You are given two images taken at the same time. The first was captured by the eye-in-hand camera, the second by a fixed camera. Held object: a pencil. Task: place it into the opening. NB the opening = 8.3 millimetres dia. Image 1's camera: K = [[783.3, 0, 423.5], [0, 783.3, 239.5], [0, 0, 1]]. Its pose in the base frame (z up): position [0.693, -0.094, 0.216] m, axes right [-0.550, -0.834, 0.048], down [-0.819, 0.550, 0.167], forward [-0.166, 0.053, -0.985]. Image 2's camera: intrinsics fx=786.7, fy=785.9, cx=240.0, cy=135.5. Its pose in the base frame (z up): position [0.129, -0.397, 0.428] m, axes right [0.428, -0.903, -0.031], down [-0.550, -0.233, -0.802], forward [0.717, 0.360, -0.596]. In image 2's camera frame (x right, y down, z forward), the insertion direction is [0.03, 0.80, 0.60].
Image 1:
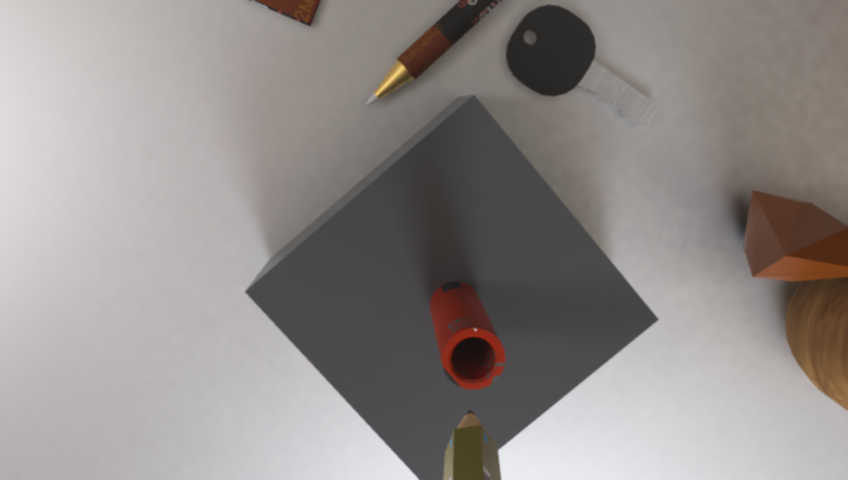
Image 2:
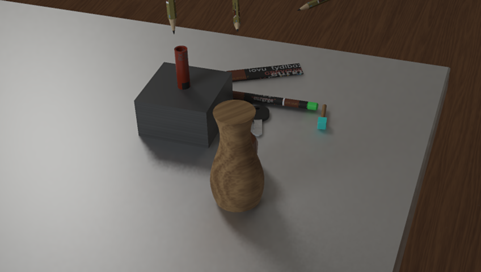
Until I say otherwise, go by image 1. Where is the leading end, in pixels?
(470, 412)

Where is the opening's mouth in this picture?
(473, 359)

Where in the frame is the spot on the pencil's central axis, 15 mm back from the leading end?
(471, 448)

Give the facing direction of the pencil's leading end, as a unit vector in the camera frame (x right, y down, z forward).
[0.05, -0.13, 0.99]

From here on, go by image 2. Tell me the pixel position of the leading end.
(174, 34)

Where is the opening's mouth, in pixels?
(180, 48)

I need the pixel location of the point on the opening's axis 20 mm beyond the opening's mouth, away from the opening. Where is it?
(179, 28)

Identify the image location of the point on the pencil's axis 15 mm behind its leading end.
(172, 18)

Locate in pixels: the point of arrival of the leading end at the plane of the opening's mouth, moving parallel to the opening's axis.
(175, 49)

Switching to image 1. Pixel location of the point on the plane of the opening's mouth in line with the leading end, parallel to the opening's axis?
(461, 381)

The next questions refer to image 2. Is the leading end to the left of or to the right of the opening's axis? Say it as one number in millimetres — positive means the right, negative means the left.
-5

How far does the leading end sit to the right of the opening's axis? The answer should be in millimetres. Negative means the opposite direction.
-5

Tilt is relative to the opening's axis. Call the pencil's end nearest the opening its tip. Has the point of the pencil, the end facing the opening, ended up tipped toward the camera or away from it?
Toward the camera

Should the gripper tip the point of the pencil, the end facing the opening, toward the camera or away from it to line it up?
Away from it
